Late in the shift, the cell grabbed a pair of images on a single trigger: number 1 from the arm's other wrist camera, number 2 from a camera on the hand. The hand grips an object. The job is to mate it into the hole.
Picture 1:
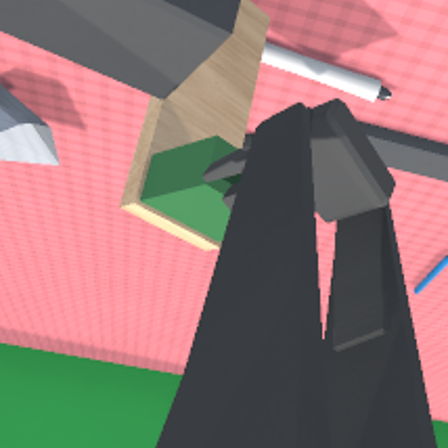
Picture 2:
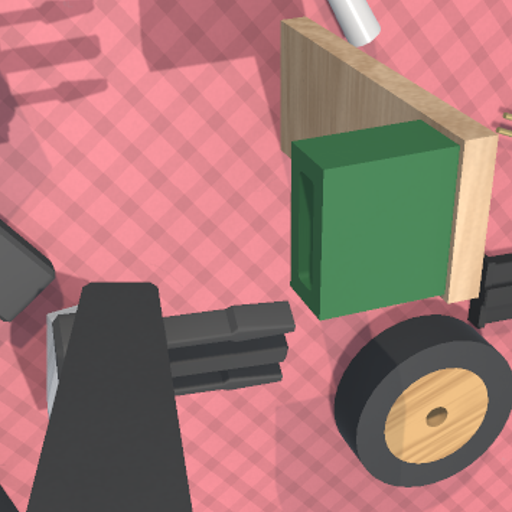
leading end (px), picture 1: [229, 199]
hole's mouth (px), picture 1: [251, 183]
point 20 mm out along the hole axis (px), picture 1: [319, 167]
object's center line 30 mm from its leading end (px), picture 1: [347, 157]
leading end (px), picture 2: [284, 342]
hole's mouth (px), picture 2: [305, 232]
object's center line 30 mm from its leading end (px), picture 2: [87, 369]
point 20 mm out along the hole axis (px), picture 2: [182, 255]
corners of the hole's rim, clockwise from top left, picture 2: [299, 169], [314, 182], [311, 293], [298, 277]
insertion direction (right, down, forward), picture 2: [0.95, -0.21, 0.21]
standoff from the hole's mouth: 7.8 mm
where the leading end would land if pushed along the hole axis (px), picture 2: [332, 332]
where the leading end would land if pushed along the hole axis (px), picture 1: [203, 205]
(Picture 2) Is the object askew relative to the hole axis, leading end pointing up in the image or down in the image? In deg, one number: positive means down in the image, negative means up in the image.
+4
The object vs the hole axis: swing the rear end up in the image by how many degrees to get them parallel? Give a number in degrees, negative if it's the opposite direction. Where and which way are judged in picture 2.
-4
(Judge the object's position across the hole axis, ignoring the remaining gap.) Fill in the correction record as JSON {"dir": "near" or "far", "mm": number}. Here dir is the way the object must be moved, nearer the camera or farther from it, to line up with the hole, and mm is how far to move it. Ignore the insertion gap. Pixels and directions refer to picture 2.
{"dir": "far", "mm": 3.0}
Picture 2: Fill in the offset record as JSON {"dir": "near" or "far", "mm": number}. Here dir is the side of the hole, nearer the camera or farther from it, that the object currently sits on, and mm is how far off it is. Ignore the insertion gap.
{"dir": "near", "mm": 3.0}
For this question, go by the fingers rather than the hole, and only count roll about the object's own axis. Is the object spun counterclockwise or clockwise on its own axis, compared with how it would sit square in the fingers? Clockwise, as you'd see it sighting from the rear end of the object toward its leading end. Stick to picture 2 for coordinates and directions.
clockwise
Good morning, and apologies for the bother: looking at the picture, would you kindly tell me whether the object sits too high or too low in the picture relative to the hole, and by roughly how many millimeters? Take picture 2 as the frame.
Too low, by 15.8 mm
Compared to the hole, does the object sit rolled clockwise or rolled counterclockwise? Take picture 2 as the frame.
clockwise
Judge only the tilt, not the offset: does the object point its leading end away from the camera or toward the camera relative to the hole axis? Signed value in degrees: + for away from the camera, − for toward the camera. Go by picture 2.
-5
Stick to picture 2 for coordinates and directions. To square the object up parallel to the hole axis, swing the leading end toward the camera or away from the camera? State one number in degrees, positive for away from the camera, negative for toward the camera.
+5
